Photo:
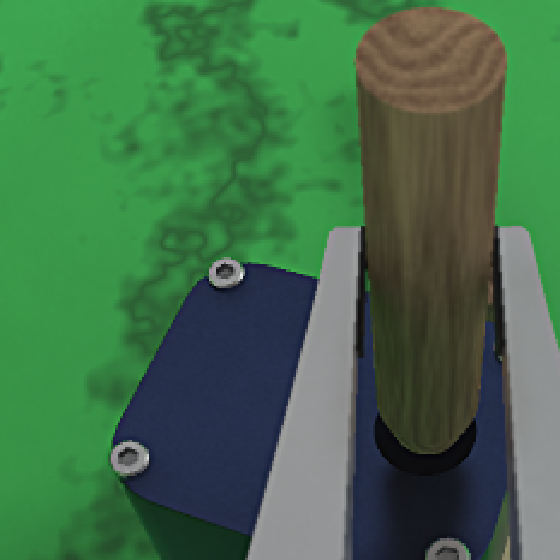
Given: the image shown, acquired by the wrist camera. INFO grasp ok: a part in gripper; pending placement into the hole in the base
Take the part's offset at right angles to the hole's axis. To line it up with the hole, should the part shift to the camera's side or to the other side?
the other side
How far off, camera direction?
2.2 mm too close to the camera.
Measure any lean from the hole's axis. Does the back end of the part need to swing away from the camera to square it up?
Yes
